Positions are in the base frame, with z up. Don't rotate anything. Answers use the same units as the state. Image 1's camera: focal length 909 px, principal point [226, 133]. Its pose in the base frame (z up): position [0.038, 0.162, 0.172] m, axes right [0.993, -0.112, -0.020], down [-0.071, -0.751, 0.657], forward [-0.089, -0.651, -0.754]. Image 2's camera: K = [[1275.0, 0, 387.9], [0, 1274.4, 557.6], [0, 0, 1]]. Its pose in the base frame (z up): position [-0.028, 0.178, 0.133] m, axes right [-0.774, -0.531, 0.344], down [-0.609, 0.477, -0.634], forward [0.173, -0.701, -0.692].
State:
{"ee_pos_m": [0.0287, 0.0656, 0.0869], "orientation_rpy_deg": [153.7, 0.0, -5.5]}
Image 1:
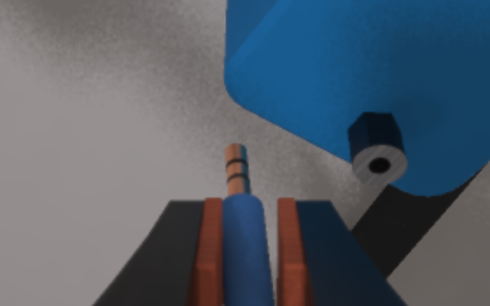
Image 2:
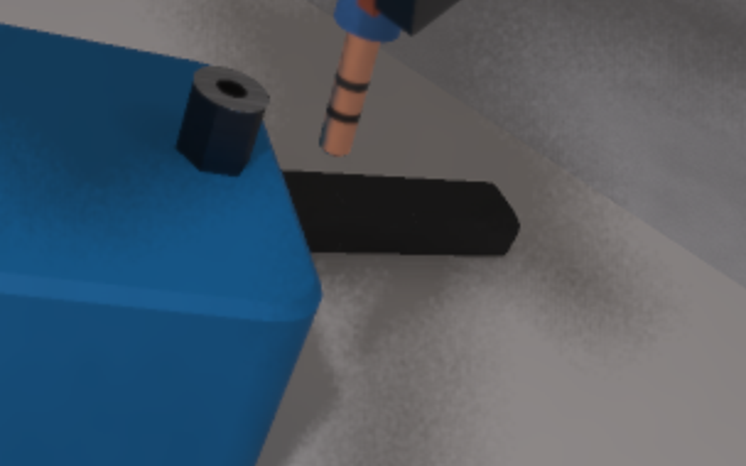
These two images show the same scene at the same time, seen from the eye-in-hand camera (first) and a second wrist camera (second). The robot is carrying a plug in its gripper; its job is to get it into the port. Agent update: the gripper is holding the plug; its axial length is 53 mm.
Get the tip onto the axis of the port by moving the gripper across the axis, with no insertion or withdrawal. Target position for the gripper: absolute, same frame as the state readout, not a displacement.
[0.0525, 0.0493, 0.0869]
